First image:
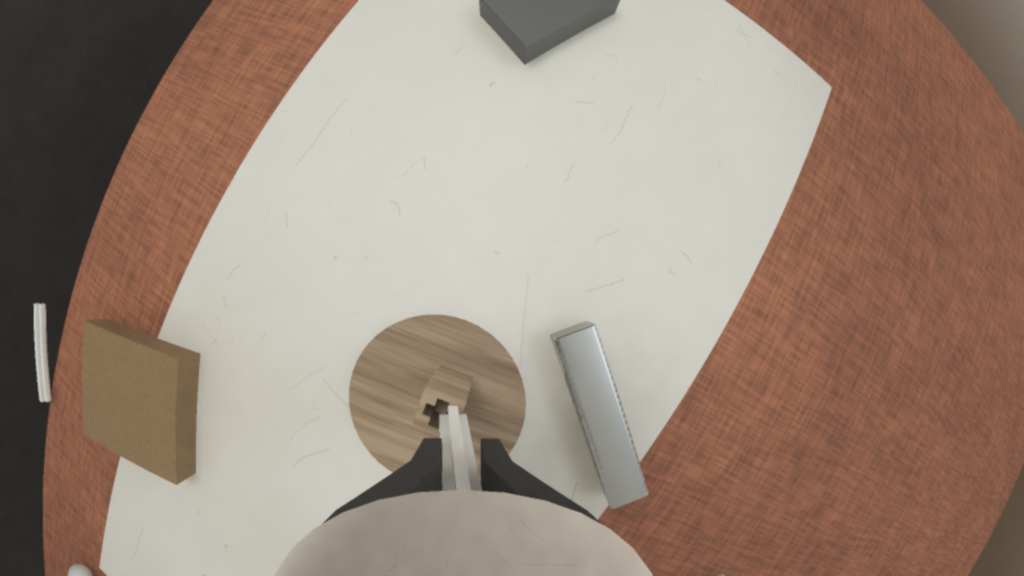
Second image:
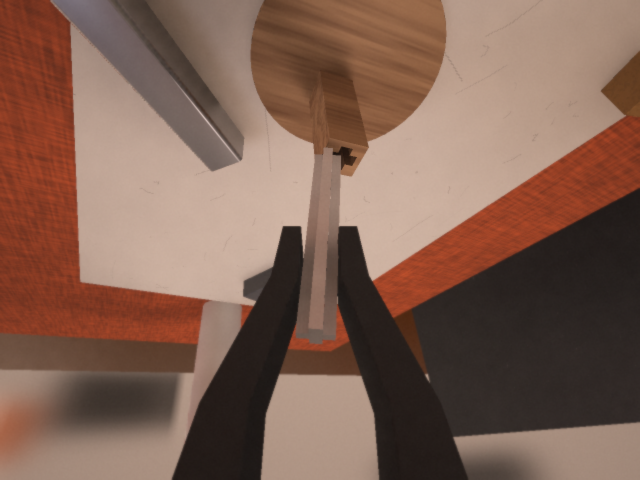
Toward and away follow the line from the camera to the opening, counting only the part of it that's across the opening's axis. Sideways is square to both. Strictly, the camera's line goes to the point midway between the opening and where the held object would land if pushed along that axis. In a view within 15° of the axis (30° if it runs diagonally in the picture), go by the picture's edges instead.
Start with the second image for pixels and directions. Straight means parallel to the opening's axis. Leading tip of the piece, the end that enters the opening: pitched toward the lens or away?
Away
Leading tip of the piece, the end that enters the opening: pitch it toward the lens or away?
Toward the lens
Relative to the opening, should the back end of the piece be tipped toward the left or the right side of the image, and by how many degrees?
Toward the right side, 7 degrees
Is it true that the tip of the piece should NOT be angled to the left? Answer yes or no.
no
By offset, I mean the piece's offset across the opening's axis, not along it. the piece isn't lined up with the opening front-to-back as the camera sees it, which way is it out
forward, toward the camera
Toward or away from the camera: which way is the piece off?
Toward the camera
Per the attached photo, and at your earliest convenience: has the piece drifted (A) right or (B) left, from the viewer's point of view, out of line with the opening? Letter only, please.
B
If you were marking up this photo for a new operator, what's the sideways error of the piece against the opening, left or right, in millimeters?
Left, 5.2 mm
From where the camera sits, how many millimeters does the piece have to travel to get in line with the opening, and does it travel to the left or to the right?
5.2 mm, to the right
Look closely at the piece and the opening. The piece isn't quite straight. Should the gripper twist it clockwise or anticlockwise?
clockwise
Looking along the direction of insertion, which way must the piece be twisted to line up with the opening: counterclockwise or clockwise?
clockwise
